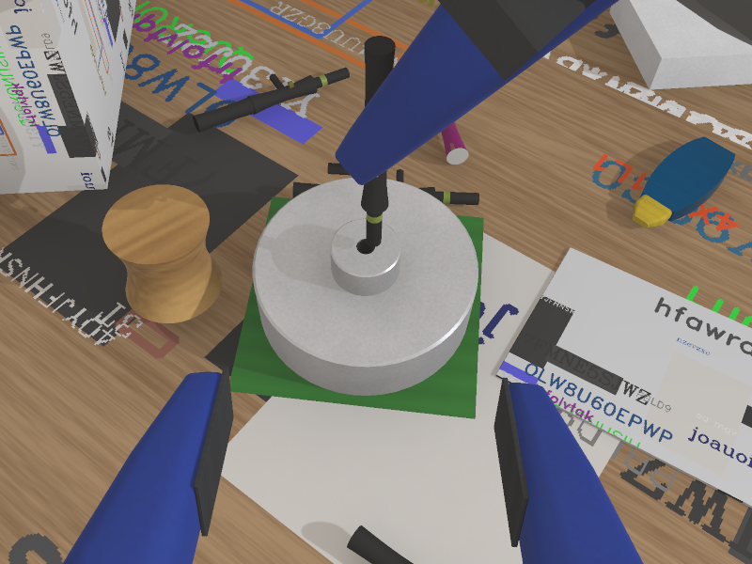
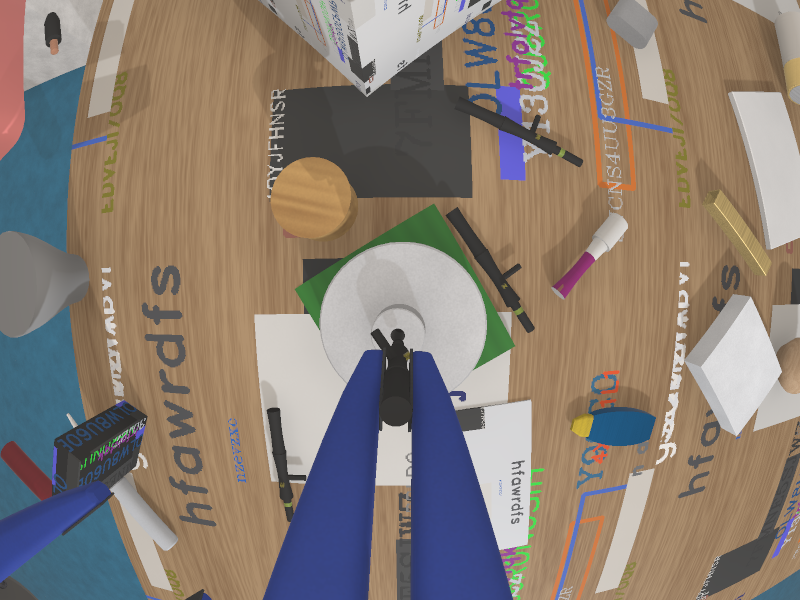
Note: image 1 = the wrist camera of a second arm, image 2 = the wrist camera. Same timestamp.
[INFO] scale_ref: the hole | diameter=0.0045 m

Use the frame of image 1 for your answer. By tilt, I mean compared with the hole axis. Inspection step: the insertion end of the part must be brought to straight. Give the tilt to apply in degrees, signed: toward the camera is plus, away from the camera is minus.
-4.3°
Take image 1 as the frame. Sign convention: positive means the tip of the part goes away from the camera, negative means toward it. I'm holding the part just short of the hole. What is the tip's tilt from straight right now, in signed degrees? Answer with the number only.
-4.3
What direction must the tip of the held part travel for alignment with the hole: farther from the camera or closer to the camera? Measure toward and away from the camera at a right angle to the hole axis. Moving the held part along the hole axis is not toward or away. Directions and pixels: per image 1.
Farther
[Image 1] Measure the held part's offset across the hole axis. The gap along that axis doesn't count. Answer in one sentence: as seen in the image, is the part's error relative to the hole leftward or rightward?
Its error is rightward.
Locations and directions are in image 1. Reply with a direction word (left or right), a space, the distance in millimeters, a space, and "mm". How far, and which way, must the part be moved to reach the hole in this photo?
left 2 mm
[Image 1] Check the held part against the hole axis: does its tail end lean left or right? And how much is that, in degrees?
Left, 0.2 degrees
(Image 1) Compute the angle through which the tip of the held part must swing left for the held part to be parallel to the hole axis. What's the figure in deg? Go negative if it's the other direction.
0.2
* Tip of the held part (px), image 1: (373, 241)
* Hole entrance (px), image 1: (365, 246)
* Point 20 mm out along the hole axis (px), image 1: (366, 199)
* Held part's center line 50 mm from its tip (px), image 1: (378, 86)
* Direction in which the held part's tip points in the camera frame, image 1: [-0.02, 0.59, 0.81]
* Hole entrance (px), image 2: (397, 335)
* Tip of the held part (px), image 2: (398, 344)
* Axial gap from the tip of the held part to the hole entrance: 4 mm
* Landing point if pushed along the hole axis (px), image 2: (398, 341)
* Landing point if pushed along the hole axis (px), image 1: (373, 249)
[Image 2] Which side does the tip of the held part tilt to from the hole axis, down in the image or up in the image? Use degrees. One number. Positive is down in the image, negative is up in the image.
2.6
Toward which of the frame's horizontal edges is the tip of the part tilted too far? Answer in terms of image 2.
Toward the bottom edge
